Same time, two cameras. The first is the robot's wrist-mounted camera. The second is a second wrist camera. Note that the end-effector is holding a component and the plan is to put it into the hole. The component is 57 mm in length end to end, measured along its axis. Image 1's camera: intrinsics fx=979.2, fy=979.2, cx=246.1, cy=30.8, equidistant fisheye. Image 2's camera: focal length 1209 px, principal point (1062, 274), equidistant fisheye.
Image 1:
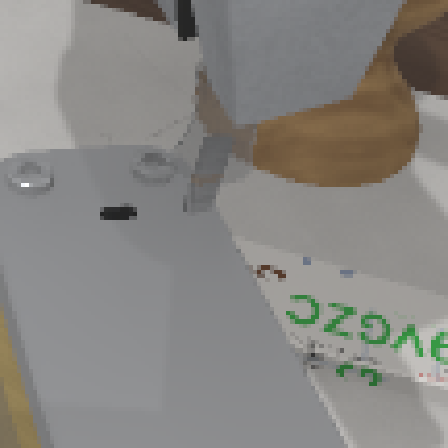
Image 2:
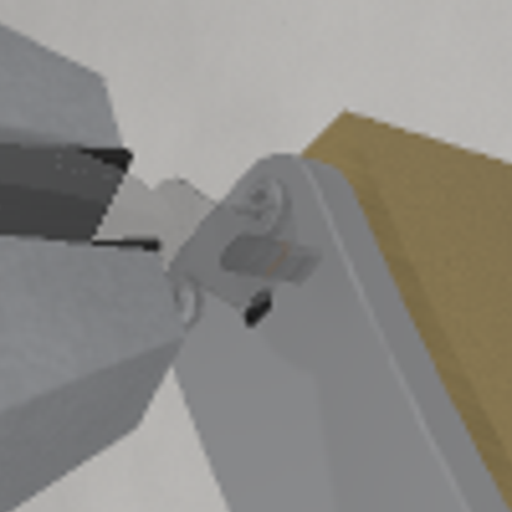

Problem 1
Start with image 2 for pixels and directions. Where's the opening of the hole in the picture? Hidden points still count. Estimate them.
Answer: (257, 308)
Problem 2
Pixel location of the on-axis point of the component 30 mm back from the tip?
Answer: (31, 211)
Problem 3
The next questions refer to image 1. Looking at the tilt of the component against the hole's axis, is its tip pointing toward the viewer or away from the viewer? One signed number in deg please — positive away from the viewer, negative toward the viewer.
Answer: 0
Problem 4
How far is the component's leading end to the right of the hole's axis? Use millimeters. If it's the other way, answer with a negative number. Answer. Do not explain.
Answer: 8.2
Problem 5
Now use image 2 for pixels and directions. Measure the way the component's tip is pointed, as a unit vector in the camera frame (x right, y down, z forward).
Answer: [0.09, 0.11, 0.99]
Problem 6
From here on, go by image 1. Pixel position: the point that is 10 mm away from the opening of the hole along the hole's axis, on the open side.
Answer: (129, 139)
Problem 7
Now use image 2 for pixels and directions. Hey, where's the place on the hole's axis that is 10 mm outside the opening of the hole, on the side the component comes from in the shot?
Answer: (173, 298)
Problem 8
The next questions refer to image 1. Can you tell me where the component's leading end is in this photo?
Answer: (196, 208)
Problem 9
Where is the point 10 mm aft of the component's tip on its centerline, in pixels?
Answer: (220, 136)
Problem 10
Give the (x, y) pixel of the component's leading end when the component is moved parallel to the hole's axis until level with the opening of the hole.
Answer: (195, 216)
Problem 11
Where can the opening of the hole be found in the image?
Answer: (118, 213)
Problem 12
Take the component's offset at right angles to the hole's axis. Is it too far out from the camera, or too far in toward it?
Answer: Too far out from the camera, 1.9 mm.
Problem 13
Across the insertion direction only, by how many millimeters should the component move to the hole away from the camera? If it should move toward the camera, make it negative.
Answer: -1.9 mm
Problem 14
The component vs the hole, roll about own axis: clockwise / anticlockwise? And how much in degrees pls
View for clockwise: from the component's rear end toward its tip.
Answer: Hard to tell from this view: somewhere between 6 degrees clockwise and 24 degrees anticlockwise. A closer look or another angle would help.
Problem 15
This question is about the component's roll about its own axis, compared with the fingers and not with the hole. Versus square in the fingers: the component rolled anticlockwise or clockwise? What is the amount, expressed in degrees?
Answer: Can't tell exactly from this view: somewhere between 3 degrees anticlockwise and 32 degrees anticlockwise. A closer look or another angle would help.
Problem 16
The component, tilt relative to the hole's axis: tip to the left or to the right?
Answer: Left
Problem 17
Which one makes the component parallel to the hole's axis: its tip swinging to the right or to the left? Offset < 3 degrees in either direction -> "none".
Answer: Right
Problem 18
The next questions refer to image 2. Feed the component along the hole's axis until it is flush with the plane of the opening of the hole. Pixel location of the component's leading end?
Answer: (318, 267)
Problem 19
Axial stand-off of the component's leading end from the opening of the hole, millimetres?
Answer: 1.2 mm
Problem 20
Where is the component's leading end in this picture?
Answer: (308, 266)
